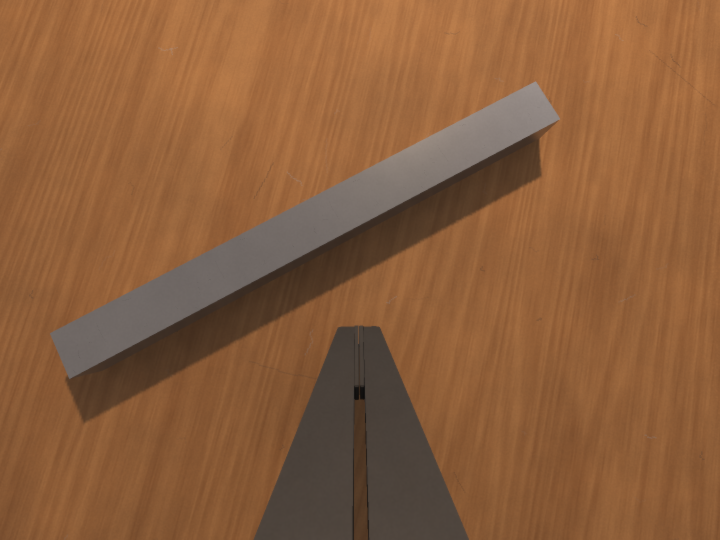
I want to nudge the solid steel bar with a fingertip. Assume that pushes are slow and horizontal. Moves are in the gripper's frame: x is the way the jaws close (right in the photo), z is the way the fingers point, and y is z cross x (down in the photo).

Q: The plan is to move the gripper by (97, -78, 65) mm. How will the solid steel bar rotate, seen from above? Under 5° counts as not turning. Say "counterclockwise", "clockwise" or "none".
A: none

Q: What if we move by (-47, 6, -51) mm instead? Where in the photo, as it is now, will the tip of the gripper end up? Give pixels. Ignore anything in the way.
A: (209, 463)
